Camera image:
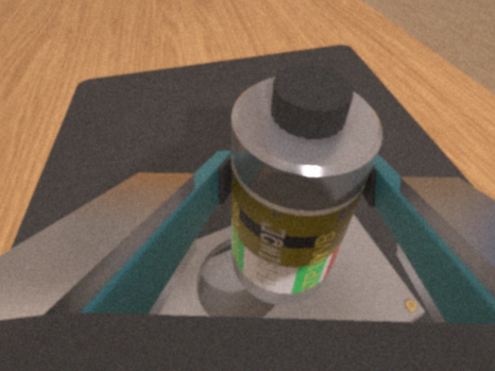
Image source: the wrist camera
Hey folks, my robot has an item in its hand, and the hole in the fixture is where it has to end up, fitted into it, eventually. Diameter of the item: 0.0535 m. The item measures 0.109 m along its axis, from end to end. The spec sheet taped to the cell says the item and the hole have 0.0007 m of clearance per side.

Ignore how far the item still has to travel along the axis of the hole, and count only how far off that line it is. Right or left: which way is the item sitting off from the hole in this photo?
right
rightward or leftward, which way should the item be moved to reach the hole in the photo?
leftward
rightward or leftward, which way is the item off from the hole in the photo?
rightward
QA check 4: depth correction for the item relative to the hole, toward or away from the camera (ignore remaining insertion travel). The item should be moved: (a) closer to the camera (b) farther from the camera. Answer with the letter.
b
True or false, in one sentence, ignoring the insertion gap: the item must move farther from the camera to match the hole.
True, it must move farther from the camera.
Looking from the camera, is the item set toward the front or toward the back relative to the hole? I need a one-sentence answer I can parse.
It is set toward the front.
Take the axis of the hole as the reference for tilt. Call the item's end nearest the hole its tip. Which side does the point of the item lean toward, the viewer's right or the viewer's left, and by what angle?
The viewer's left, 6°
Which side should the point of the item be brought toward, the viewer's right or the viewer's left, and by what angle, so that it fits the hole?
The viewer's right, 6°
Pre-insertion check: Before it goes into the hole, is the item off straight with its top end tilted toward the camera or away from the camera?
Its top end is tilted 2° toward the camera.
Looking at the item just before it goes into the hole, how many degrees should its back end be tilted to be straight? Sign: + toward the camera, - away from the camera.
-2°
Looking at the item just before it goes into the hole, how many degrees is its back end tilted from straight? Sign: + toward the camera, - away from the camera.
+2°
